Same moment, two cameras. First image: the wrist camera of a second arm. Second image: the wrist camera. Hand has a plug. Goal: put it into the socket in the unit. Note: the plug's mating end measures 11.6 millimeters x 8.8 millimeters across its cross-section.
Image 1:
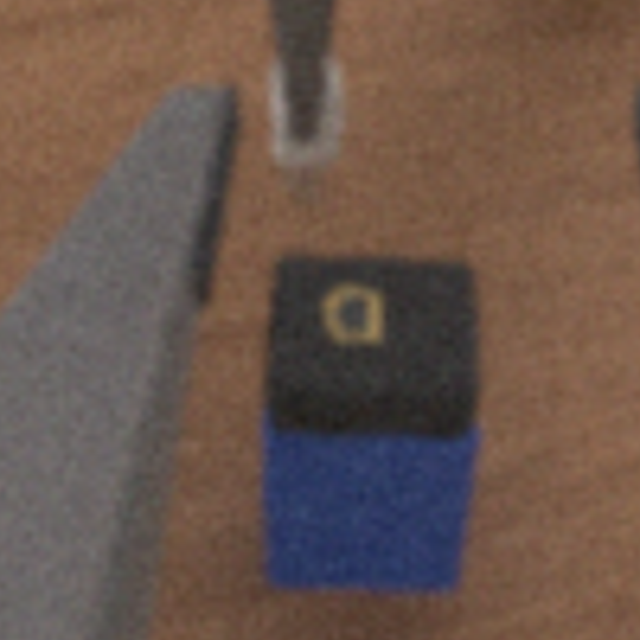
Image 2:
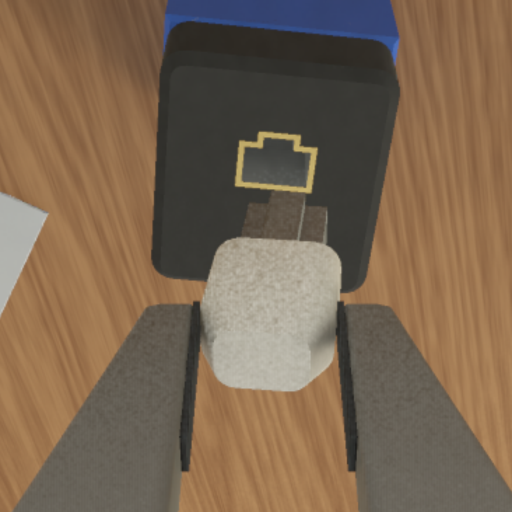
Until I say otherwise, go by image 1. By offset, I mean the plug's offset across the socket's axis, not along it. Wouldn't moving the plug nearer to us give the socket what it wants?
Yes
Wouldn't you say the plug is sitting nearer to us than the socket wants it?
No
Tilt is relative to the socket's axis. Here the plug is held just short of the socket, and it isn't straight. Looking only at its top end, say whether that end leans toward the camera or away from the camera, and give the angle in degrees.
Toward the camera, 6°
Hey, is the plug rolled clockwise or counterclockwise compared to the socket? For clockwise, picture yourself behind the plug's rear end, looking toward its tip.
Counterclockwise
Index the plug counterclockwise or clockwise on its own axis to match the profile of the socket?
Clockwise
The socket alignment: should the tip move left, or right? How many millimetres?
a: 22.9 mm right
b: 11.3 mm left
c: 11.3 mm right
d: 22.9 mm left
c
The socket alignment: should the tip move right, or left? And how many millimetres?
11.3 mm right
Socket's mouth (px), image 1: (356, 316)
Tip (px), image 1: (306, 183)
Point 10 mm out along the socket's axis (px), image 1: (357, 285)
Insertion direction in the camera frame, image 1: [-0.06, 0.75, 0.65]
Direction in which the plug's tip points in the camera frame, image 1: [-0.07, 0.68, 0.73]
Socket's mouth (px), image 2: (275, 167)
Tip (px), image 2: (288, 223)
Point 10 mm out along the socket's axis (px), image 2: (275, 193)
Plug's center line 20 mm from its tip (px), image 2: (274, 297)
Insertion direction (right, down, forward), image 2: [0.00, -0.59, 0.81]
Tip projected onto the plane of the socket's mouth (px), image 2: (285, 110)
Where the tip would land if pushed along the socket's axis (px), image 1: (305, 312)
